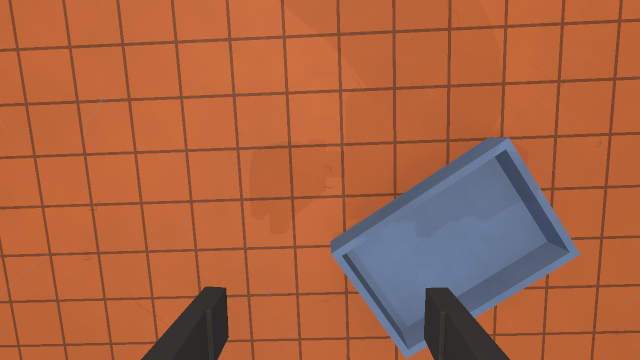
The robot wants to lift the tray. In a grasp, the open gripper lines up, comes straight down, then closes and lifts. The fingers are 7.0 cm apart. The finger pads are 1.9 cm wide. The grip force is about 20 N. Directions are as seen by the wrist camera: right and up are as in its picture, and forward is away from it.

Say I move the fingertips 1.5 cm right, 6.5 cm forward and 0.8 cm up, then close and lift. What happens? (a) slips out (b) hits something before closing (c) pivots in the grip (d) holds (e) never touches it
d

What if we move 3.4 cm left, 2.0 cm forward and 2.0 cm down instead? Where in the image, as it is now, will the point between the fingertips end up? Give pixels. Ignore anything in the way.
(242, 342)

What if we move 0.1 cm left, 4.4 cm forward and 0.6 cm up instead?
(321, 264)

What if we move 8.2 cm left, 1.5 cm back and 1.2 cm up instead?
(63, 294)
